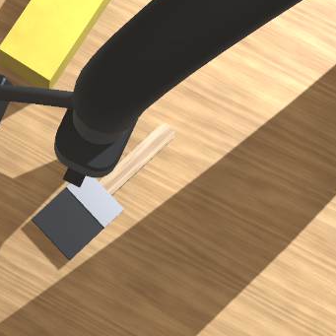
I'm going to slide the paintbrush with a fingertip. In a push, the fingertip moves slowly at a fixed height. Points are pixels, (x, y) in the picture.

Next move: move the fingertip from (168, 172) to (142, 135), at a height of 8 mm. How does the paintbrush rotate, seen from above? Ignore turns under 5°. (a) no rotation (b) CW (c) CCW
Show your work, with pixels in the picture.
In the picture, it goes mostly up.
The center of mass is at (98, 195).
The push's line passes right of the center of mass.
Pushing up, right of the center of mass, turns it counterclockwise.
Answer: c
